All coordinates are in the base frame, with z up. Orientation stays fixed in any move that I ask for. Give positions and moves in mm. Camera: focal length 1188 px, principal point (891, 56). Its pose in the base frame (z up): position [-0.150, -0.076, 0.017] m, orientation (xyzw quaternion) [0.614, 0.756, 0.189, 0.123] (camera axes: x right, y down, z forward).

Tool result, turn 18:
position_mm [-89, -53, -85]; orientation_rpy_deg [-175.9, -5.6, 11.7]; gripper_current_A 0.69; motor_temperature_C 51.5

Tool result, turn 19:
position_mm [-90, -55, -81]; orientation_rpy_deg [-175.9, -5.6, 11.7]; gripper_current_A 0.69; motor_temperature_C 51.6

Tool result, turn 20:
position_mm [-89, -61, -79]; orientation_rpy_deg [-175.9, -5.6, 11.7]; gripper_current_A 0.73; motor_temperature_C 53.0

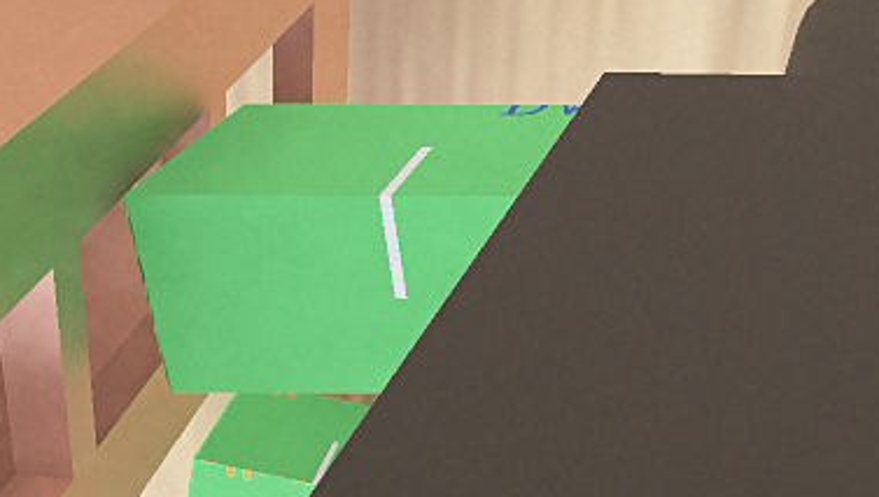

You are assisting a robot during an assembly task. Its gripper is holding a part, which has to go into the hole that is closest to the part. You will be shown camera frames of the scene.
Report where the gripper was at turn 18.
[-89, -53, -85]
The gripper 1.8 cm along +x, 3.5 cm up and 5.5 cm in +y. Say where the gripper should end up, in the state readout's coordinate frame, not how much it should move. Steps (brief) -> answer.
Now at [-89, -61, -79]
Move by [18, 55, 35]
x: -89 + 18 = -71
y: -61 + 55 = -6
z: -79 + 35 = -44
=> [-71, -6, -44]
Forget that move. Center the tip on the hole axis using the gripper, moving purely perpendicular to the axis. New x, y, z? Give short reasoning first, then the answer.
Now at [-89, -61, -79]
Move by [1, 0, 3]
x: -89 + 1 = -88
y: -61 + 0 = -61
z: -79 + 3 = -76
=> [-88, -61, -76]
